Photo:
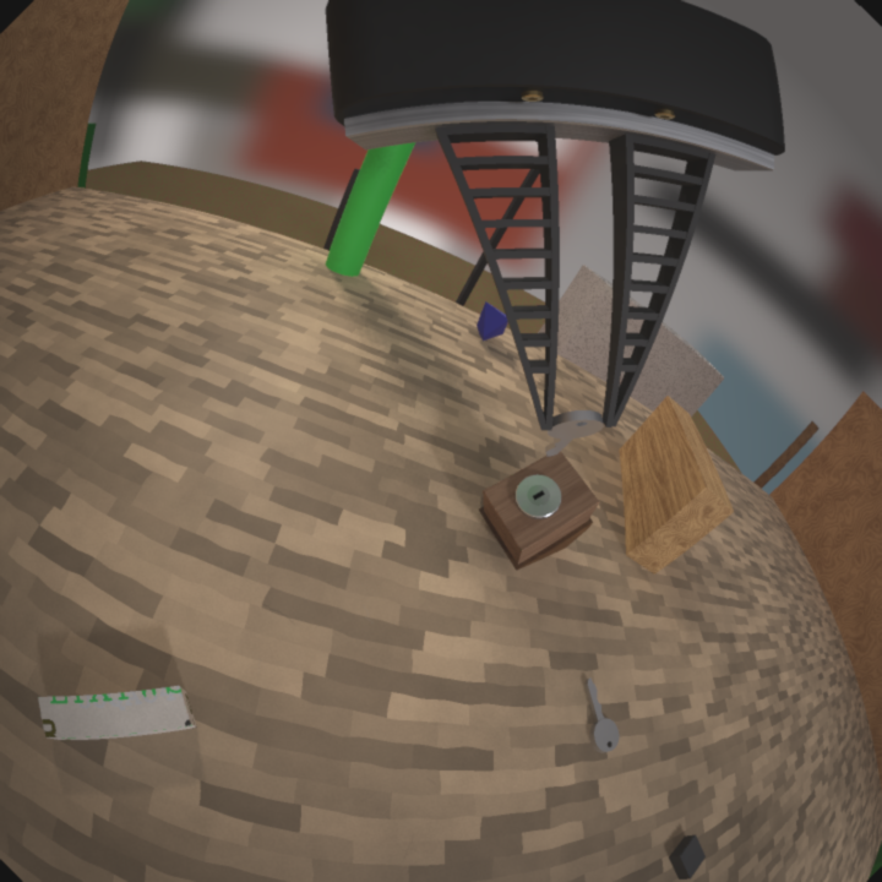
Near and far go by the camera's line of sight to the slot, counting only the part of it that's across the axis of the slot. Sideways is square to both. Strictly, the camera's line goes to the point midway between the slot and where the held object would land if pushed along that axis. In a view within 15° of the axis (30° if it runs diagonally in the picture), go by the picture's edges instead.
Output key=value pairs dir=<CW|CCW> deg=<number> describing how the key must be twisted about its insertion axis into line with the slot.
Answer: dir=CCW deg=27
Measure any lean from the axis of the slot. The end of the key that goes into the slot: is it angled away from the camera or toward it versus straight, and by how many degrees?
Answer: Away from the camera, 11°
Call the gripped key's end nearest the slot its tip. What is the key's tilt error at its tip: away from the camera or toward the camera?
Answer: The tip is off by 11° away from the camera.
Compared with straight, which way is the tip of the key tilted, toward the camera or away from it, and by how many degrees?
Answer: Away from the camera, 11°
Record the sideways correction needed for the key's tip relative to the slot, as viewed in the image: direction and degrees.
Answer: Right, 11°
